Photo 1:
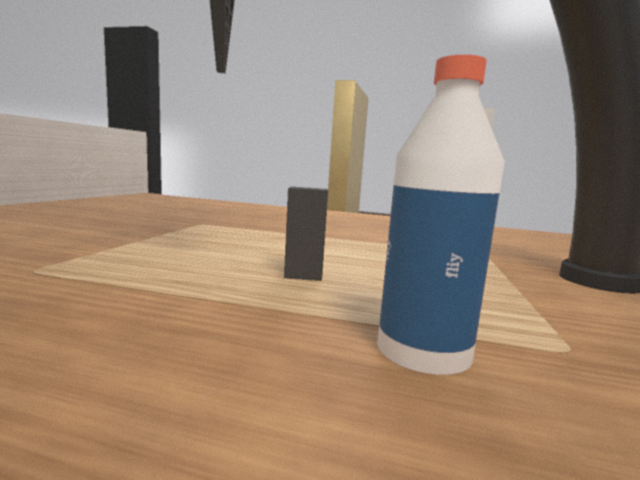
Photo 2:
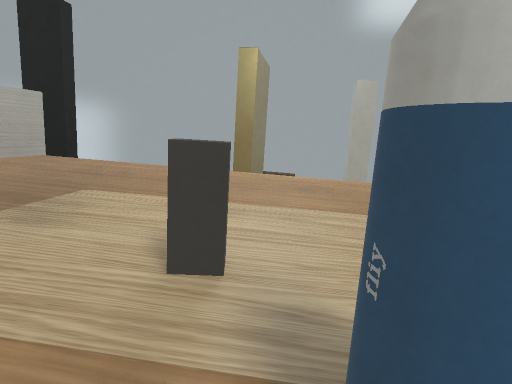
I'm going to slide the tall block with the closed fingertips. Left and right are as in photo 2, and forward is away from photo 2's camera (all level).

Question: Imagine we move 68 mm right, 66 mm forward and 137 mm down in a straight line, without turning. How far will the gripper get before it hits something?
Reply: About 135 mm
